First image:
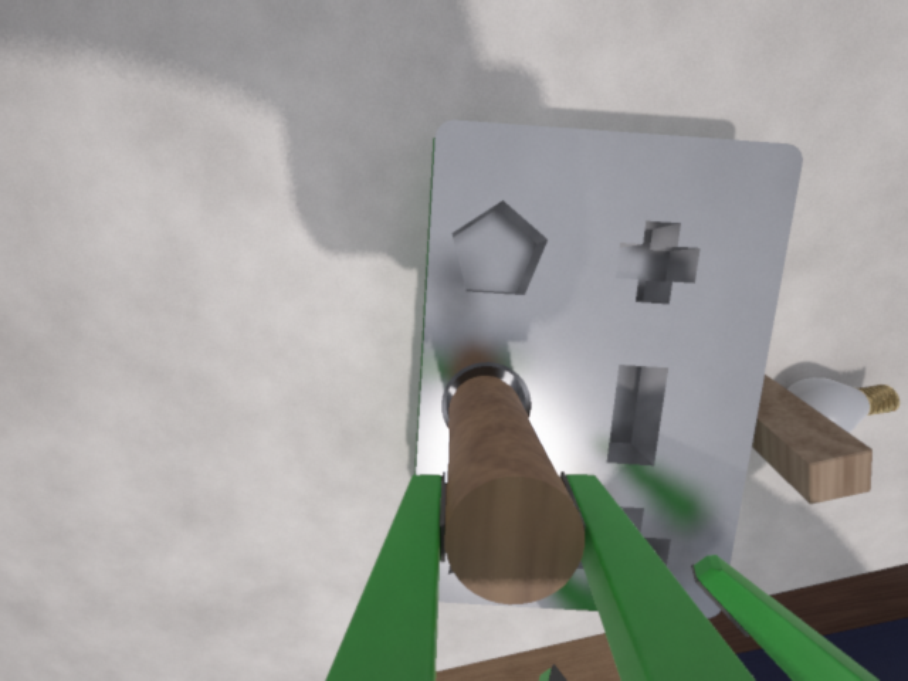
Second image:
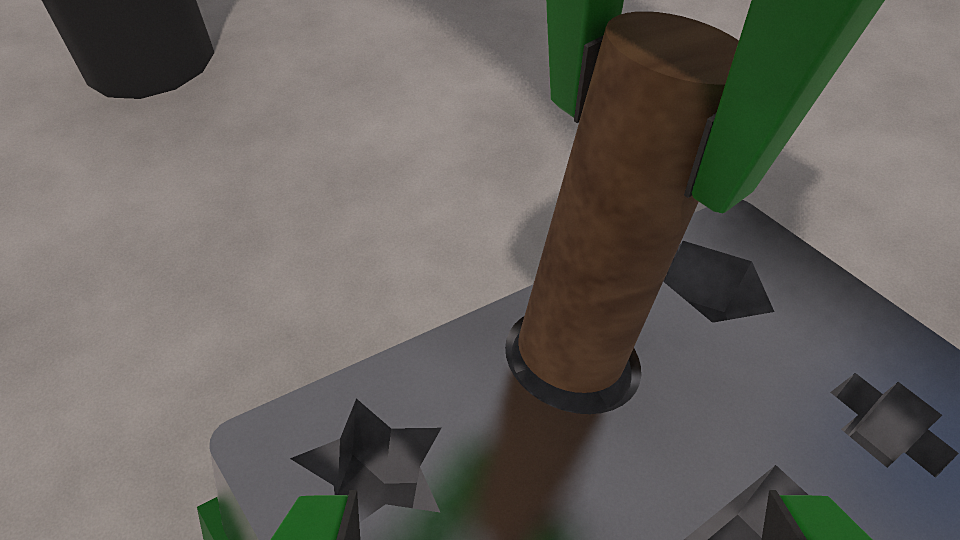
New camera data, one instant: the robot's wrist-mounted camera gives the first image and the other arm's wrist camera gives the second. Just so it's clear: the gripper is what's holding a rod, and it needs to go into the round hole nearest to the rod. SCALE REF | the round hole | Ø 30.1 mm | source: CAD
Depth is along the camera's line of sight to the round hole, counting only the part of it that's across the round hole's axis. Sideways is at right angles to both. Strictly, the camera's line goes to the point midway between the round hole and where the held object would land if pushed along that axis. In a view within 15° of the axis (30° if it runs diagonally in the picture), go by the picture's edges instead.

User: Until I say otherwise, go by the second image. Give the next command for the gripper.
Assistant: It's lined up and straight, so slide it straight in.
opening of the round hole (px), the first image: [486, 406]
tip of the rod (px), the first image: [484, 410]
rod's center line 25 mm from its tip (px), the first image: [490, 436]
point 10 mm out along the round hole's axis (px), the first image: [488, 415]
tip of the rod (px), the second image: [571, 349]
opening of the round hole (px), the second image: [573, 357]
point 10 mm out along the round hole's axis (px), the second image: [583, 329]
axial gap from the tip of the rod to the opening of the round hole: 2.8 mm
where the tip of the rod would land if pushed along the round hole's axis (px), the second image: [569, 356]
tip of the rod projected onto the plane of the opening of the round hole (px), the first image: [484, 408]
